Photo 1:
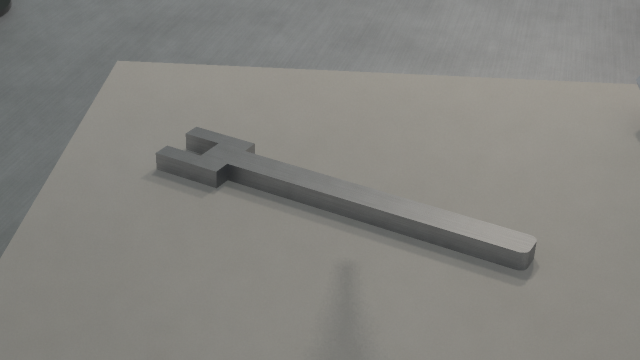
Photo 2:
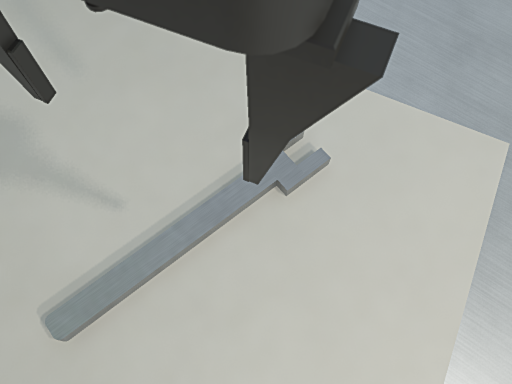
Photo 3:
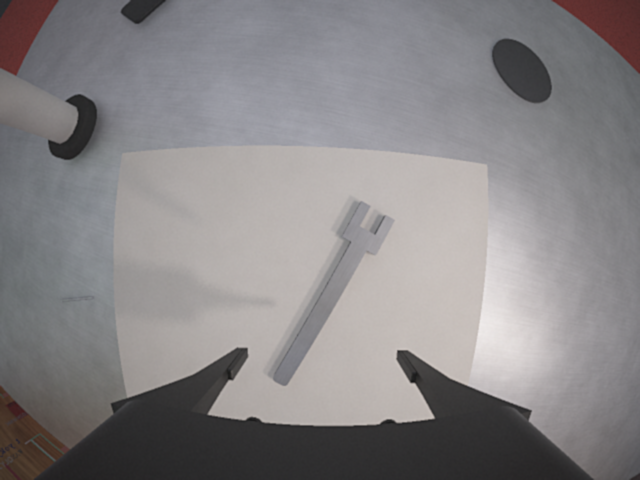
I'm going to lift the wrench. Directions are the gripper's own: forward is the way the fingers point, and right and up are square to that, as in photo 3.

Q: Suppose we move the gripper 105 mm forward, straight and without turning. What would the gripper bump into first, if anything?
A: Nothing

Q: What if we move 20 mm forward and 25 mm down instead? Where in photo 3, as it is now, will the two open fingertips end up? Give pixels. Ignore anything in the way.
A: (258, 376) and (385, 378)

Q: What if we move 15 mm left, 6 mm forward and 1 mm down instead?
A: (226, 348) and (368, 354)

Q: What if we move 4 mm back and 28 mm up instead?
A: (244, 305) and (402, 307)

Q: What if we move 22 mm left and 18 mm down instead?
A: (213, 376) and (354, 384)
